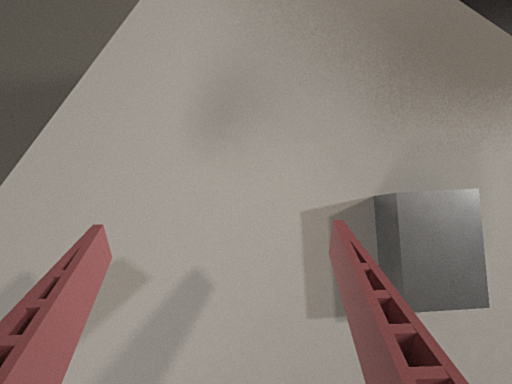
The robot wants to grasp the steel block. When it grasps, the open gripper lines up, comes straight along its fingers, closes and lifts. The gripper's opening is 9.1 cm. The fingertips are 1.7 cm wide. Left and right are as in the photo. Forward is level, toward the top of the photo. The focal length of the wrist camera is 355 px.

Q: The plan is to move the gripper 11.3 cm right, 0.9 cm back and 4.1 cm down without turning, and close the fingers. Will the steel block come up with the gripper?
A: Yes.

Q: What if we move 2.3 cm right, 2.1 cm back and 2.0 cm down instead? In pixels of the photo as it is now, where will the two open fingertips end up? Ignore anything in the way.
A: [173, 284] and [368, 279]

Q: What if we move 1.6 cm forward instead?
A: [109, 201] and [330, 197]

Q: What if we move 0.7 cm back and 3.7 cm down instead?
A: [135, 250] and [313, 246]

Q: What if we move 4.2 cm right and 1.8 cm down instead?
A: [214, 238] and [410, 234]
